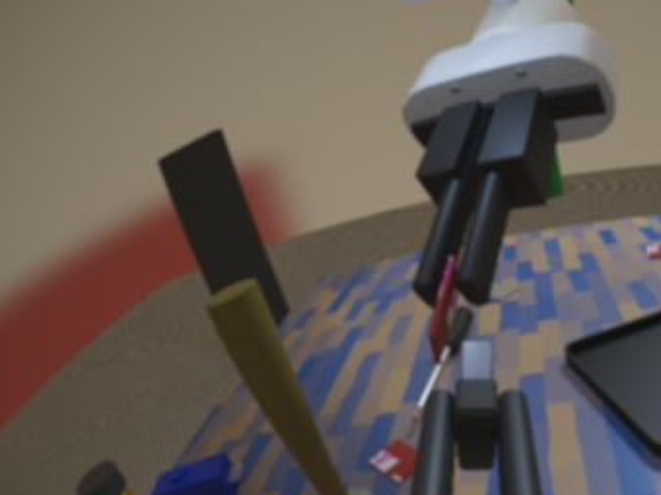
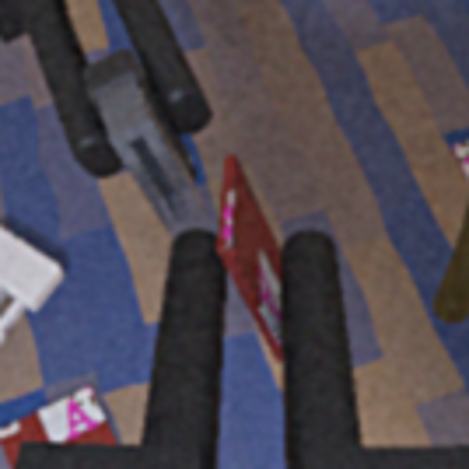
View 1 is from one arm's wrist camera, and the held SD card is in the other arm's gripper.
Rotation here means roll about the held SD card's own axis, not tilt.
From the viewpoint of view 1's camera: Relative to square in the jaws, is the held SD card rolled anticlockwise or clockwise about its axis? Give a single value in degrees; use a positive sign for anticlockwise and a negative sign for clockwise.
-23.2

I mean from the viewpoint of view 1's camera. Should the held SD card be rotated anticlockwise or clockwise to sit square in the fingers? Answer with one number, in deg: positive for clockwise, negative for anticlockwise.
-23.2

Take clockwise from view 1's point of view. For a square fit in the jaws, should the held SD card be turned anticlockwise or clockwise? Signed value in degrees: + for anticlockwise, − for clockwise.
23.2
